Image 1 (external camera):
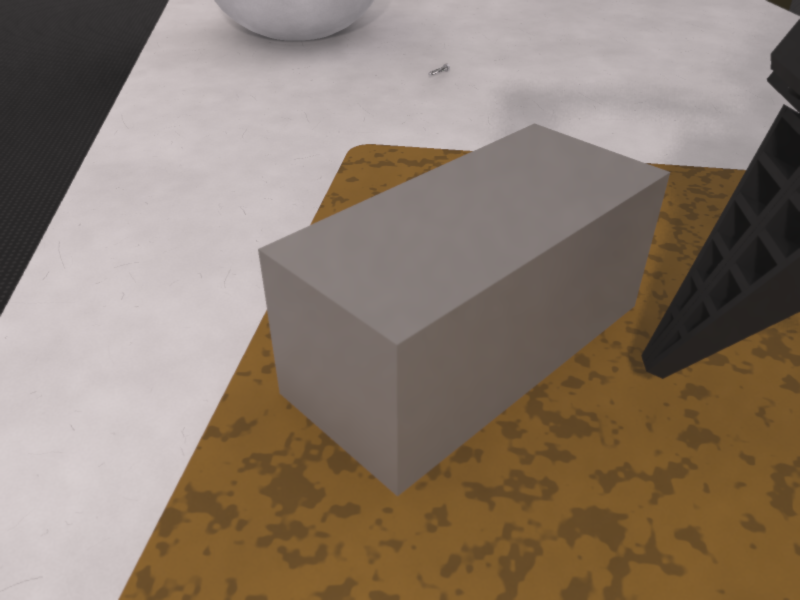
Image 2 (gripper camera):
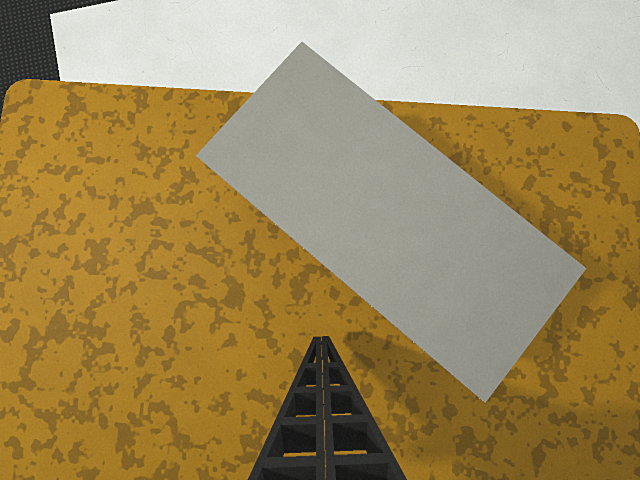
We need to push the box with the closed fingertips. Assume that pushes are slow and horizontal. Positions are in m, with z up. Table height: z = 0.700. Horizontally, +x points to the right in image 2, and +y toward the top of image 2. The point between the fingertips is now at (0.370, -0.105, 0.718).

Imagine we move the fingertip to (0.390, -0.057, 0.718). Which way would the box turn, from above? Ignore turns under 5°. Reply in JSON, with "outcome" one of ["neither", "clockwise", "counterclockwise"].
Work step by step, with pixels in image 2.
The push goes from (321, 341) to (358, 250).
In image 2, it goes mostly up.
The center of mass is at (370, 223). Projected to the push's height, it's at (365, 227).
The push's line passes through the center of mass.
Pushing up, through the center of mass, slides it with almost no turn.
Answer: {"outcome": "neither"}

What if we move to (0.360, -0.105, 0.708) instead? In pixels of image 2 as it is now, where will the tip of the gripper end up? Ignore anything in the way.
(303, 336)

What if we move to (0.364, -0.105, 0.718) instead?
(311, 341)

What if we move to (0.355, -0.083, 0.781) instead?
(271, 329)
